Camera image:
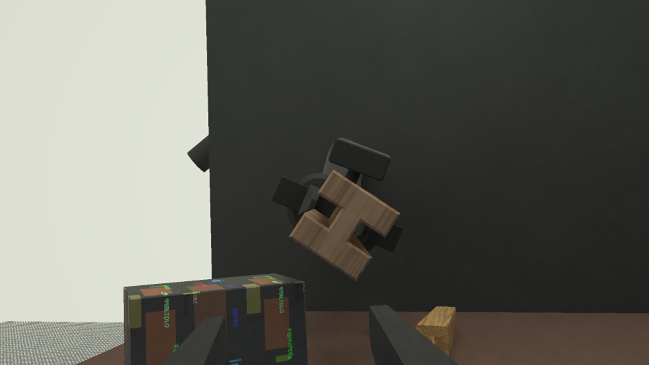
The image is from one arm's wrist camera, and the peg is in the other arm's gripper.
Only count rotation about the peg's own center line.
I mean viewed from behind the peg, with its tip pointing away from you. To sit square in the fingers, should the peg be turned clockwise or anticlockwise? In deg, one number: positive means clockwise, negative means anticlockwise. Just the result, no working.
10

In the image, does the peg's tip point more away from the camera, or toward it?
Toward
